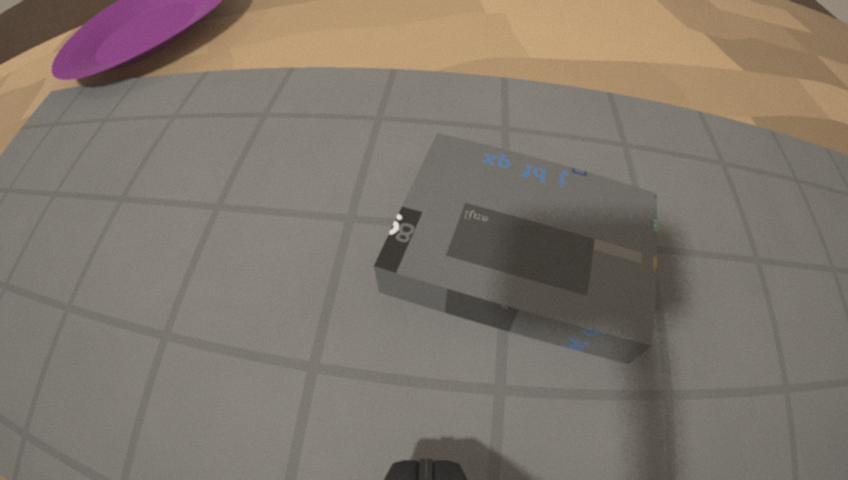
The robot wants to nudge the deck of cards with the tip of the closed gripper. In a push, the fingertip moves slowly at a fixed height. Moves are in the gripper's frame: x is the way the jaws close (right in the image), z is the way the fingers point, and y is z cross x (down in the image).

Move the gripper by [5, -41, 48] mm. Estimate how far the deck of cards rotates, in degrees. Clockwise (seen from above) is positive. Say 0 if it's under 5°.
17
